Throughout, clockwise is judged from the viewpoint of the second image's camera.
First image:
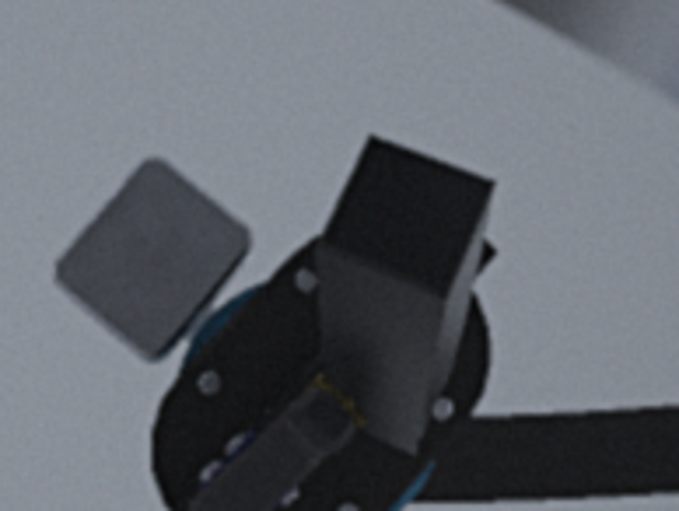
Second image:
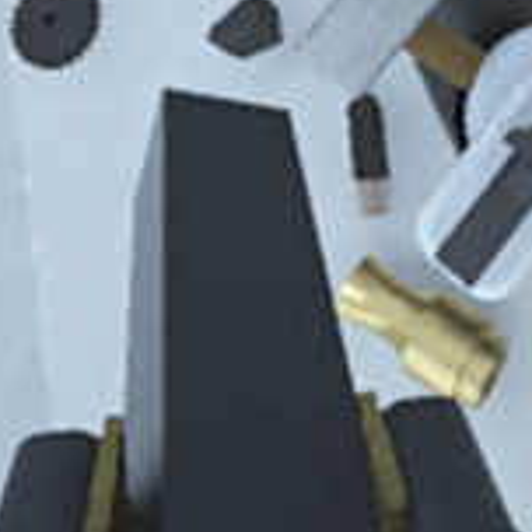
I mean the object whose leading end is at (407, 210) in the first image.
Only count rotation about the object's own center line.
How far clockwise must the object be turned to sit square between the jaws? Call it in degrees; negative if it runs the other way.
-17

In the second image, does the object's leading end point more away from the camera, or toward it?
away
